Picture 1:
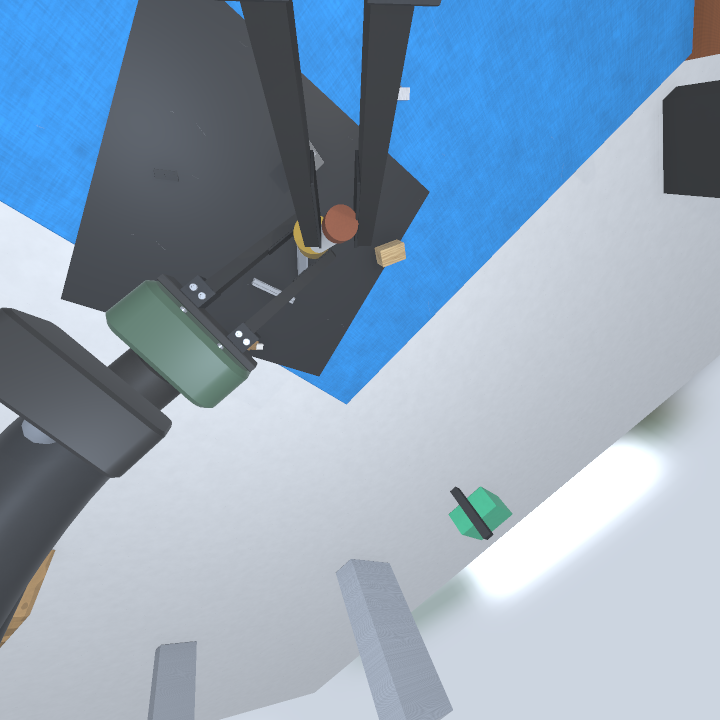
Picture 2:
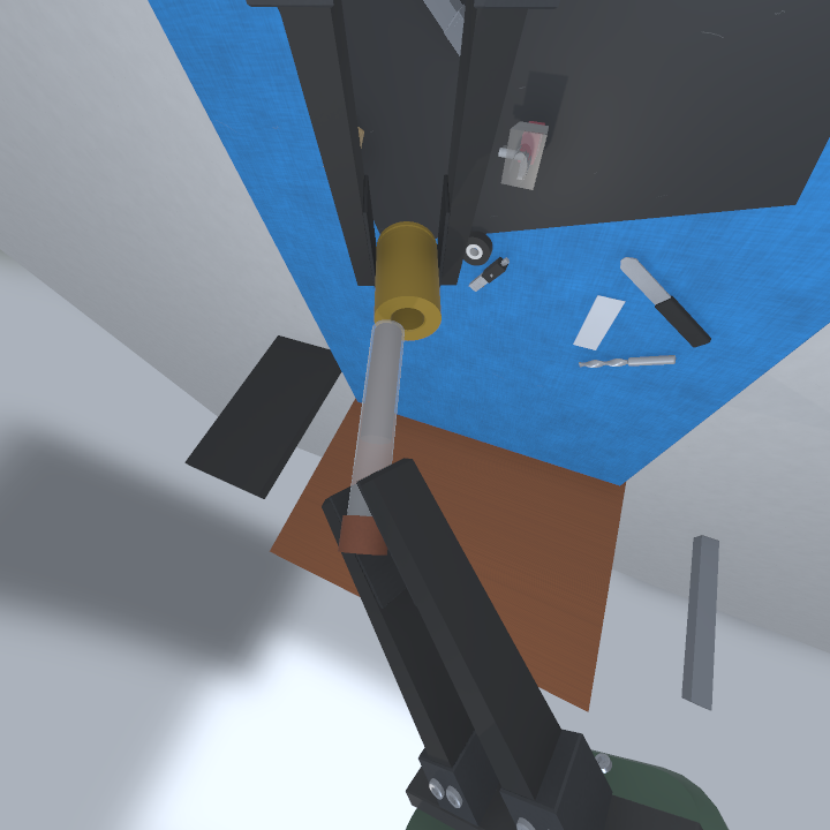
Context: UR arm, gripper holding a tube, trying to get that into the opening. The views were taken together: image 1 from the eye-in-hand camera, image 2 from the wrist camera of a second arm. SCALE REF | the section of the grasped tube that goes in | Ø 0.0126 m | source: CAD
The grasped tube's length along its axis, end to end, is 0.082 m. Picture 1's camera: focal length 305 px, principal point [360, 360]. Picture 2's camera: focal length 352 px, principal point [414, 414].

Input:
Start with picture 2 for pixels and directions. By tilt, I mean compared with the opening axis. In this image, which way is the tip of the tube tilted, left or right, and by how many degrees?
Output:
Right, 5 degrees
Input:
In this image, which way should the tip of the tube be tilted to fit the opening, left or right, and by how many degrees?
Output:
Left, 5 degrees
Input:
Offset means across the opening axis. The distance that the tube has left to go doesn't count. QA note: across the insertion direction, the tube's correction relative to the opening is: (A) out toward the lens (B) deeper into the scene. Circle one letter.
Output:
B
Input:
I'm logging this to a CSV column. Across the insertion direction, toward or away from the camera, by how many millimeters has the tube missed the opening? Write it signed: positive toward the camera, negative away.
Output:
1.4
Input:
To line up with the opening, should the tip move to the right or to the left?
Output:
Right
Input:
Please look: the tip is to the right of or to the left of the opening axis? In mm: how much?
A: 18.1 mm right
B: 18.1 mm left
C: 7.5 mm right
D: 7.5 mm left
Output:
D
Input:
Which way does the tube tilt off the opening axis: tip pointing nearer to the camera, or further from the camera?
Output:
Nearer
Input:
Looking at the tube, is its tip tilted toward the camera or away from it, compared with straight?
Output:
toward
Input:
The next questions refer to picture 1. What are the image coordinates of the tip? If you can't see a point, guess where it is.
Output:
[318, 243]
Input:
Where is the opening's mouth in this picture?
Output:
[312, 234]
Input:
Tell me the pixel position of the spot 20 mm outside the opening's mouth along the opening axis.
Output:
[312, 228]
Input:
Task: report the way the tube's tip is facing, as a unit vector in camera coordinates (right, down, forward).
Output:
[-0.26, -0.25, 0.93]
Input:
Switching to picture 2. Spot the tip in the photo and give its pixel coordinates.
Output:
[388, 328]
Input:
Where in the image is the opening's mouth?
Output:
[407, 320]
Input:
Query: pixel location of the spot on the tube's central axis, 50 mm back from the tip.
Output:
[374, 453]
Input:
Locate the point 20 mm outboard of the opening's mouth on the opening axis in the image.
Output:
[408, 362]
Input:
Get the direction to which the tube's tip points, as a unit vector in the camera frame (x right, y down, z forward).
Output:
[0.07, -0.94, 0.34]
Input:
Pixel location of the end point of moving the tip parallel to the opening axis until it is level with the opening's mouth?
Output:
[388, 317]
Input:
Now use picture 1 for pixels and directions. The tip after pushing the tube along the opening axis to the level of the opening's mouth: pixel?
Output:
[318, 244]
